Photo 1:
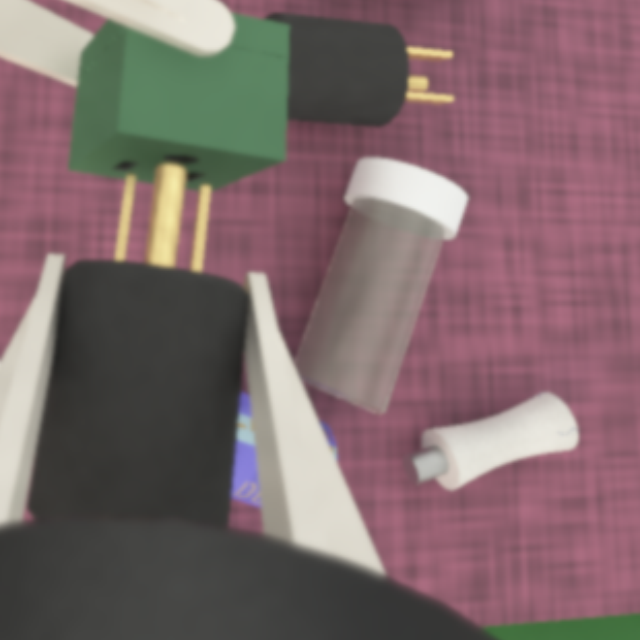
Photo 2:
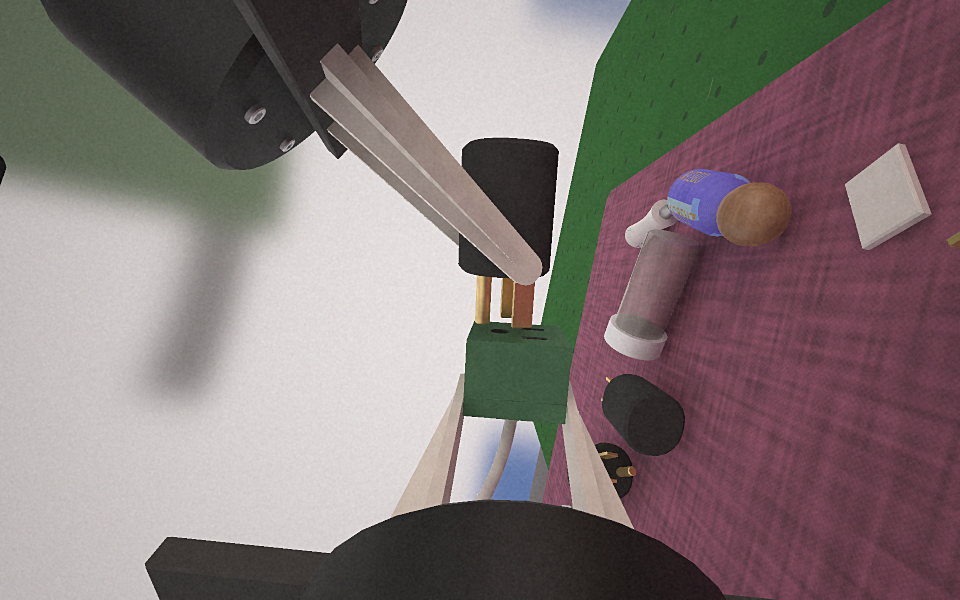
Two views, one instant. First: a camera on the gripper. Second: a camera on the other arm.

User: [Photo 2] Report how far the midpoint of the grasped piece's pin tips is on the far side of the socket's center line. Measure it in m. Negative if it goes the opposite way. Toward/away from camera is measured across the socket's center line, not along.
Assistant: -0.0020
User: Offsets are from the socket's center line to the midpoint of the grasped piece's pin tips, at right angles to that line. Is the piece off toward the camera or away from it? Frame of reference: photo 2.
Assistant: toward
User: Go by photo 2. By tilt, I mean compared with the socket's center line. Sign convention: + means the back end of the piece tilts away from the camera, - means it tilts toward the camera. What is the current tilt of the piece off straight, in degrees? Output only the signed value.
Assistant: -3
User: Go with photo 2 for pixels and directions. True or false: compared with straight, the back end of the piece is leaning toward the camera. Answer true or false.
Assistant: true
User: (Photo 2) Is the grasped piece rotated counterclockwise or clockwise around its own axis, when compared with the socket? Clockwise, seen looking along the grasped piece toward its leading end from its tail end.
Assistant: counterclockwise
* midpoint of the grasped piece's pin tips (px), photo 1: [169, 175]
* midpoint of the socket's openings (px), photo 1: [168, 166]
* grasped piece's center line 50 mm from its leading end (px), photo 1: [128, 501]
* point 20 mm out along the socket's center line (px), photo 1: [160, 281]
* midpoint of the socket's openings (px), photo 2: [517, 332]
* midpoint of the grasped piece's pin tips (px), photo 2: [499, 322]
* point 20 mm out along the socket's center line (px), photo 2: [522, 271]
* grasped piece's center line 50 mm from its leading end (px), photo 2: [508, 160]
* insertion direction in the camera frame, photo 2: [-0.05, 0.99, 0.15]
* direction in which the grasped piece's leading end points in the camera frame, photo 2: [-0.04, 0.98, 0.21]
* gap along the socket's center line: 0.0032 m
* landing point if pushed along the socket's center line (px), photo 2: [499, 332]
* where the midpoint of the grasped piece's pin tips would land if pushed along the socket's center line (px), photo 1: [171, 157]
